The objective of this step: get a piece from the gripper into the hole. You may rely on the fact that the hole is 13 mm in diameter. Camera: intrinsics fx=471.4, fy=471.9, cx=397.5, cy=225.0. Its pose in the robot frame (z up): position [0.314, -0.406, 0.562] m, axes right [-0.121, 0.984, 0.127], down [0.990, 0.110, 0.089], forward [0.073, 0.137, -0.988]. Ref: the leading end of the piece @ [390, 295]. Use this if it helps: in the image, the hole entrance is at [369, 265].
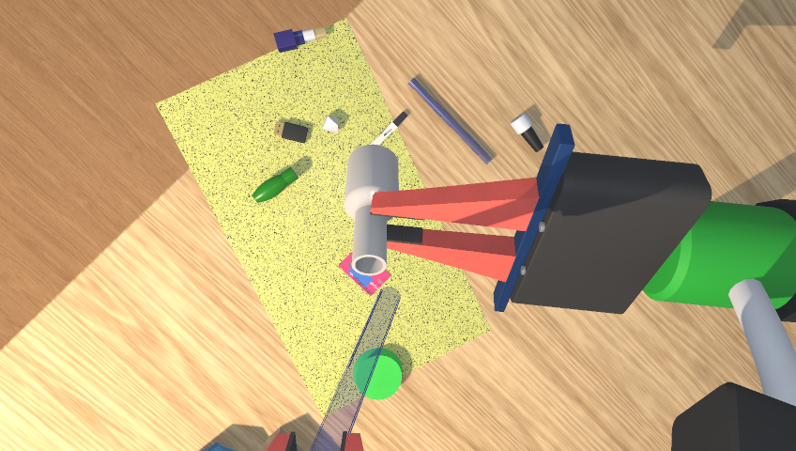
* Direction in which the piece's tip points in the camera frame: [0.23, -0.46, 0.86]

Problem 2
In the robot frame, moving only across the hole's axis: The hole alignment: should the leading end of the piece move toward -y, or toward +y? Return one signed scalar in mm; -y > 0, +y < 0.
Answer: 9

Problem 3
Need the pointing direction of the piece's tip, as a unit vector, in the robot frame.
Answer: [-0.42, 0.29, -0.86]

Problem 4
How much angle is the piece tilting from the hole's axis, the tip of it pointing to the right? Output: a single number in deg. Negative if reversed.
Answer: 14
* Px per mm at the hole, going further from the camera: 1.3
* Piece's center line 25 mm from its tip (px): [374, 334]
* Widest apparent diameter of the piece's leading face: 22 px
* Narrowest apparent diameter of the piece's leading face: 17 px
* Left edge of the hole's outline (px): [355, 265]

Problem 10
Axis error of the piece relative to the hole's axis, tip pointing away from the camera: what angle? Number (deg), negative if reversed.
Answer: 20
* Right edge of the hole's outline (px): [383, 265]

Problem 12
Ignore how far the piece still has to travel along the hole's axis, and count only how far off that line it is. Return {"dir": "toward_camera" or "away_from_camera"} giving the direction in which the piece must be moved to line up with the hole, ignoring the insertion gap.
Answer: {"dir": "away_from_camera"}

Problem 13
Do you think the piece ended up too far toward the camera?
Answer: Yes

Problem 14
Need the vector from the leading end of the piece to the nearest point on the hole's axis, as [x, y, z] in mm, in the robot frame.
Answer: [5.0, -8.8, -4.8]
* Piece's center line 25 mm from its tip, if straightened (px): [389, 349]
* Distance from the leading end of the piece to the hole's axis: 11 mm
